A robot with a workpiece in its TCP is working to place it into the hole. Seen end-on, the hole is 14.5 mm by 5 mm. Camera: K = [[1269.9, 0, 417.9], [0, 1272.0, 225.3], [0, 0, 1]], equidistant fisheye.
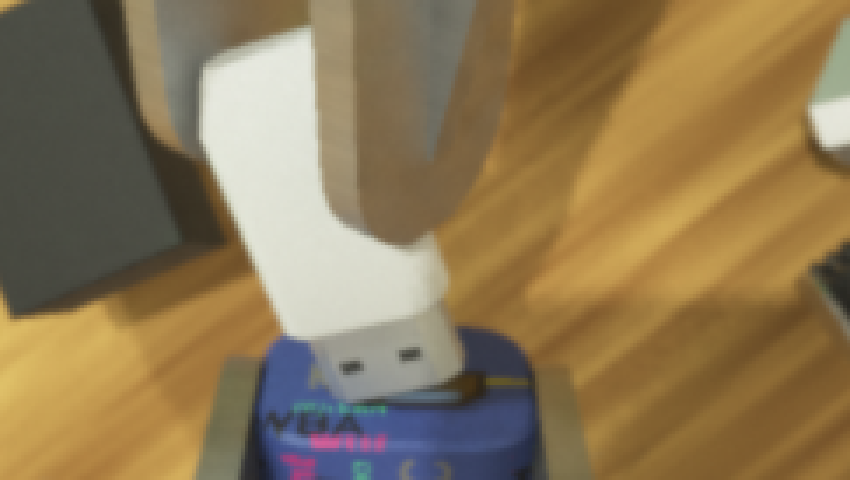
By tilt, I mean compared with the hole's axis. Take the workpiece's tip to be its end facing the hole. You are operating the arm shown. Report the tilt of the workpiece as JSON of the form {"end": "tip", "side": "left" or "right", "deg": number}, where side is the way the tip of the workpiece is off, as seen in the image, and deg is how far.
{"end": "tip", "side": "right", "deg": 20}
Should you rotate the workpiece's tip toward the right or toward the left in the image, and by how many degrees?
Toward the left, 20°
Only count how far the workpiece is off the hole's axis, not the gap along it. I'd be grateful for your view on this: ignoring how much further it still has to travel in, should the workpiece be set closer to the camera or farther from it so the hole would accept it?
farther
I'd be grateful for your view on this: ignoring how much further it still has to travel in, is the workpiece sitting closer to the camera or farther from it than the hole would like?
closer
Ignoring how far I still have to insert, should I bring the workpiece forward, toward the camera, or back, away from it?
I should bring it back.
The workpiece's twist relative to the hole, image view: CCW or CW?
CW
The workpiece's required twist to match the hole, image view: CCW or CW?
CCW
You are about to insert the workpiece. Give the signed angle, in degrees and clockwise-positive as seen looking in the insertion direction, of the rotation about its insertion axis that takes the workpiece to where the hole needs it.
-8°
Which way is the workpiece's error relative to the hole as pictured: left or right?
Left
